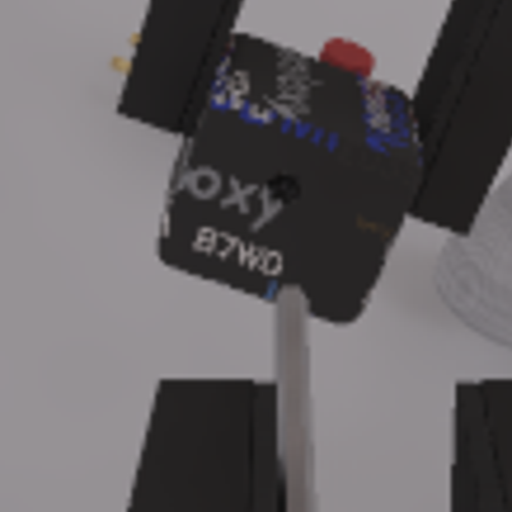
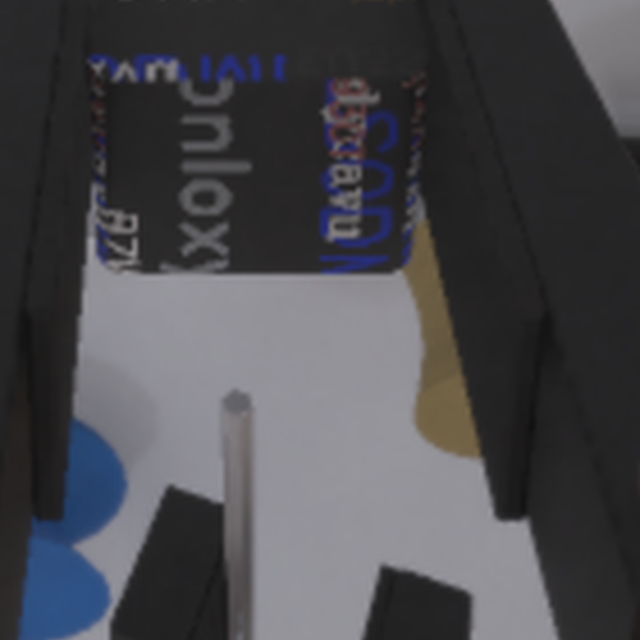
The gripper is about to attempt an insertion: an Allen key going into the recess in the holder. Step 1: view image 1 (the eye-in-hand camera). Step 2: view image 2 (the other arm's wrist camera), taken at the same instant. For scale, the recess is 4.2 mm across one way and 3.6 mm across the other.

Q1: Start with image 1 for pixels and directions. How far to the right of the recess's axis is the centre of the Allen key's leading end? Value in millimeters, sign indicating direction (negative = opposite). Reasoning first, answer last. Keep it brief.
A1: Tip at x=290, y=297, recess at x=283, y=190
Gap along the axis ≈ 27.3 mm
Pushed straight in, it lands at x=292, y=187
Its miss has a component of 9.2 px right
Scale that way ≈ 7.99 px/mm
Offset = 9.2 / 7.99 = 1.2 mm
Answer: +1.2
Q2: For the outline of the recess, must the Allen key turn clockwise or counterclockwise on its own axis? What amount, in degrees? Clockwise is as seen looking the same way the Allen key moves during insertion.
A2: Unclear from this view: somewhere between 27° clockwise and 11° counterclockwise. I'd look again from closer, or from another side.
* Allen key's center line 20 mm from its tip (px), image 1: x=293, y=405
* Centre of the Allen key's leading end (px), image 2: x=237, y=402
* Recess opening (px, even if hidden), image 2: x=231, y=192
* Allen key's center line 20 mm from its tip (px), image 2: x=239, y=533
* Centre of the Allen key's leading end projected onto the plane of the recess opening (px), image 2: x=241, y=199
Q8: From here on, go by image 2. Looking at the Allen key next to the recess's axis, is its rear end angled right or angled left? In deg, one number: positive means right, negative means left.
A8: +1
